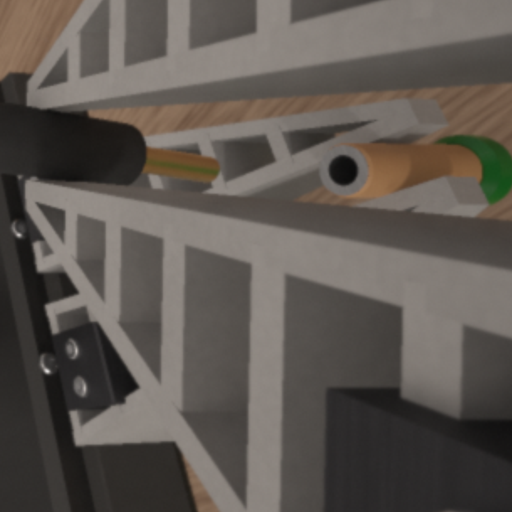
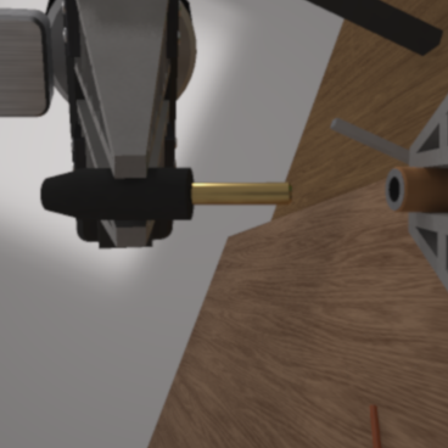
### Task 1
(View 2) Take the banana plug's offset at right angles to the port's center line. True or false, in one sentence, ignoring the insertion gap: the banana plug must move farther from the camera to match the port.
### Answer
True, it must move farther from the camera.

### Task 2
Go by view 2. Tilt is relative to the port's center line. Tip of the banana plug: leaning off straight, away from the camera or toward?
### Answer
Toward

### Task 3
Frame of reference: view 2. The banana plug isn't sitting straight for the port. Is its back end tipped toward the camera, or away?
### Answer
Away

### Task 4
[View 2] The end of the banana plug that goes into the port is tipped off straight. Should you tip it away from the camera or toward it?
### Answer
away

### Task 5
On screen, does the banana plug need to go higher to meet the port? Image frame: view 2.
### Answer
Yes

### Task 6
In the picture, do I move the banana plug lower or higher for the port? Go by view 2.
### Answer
Move it higher in the picture.

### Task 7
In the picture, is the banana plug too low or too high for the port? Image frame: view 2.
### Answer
It's too low in the picture.
